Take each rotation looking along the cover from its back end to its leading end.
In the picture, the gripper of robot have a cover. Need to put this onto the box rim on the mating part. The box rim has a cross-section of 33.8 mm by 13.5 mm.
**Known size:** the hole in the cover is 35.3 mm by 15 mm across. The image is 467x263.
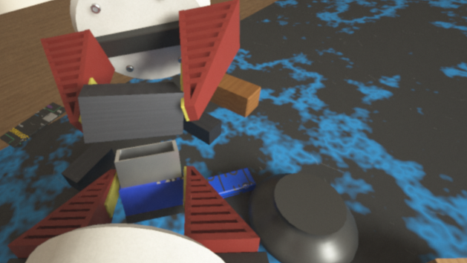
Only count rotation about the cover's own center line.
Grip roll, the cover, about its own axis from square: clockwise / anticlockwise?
Anticlockwise

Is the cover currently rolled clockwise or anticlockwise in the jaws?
Anticlockwise
